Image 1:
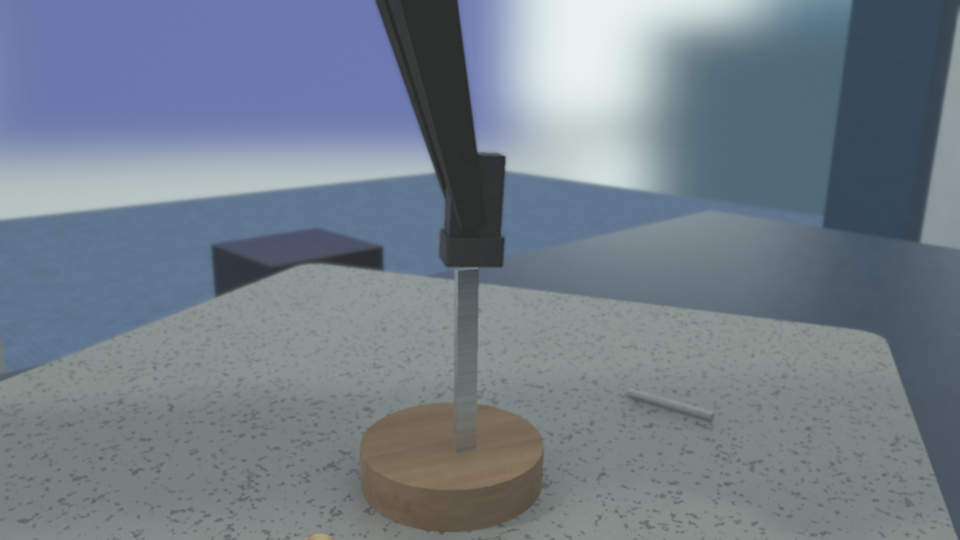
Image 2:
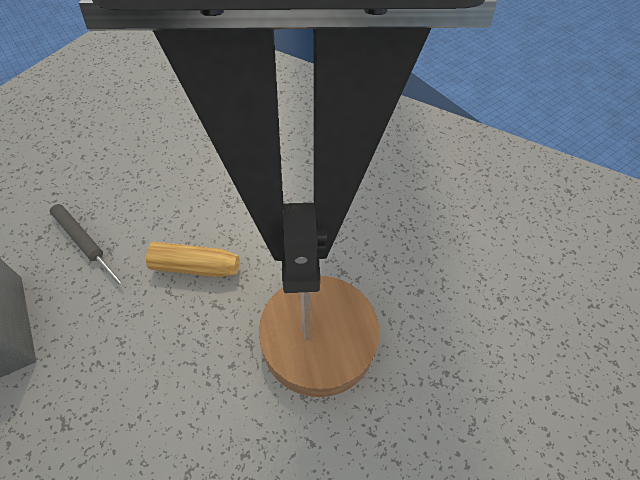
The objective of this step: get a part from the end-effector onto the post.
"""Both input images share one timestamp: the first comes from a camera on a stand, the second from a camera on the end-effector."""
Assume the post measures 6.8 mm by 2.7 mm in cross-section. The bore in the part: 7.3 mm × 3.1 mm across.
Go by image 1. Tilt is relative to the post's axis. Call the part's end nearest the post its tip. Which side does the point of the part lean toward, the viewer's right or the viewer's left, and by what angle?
The viewer's left, 2°
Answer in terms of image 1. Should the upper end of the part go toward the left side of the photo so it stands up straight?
Yes
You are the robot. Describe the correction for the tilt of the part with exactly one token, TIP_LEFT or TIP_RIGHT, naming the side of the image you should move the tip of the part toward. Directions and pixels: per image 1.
TIP_RIGHT
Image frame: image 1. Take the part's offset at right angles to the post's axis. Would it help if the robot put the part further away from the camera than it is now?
Yes
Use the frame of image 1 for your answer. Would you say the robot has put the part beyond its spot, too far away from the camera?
No
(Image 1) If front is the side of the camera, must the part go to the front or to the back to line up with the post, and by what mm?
To the back, 1 mm.
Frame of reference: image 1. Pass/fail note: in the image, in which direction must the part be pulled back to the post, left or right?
Left
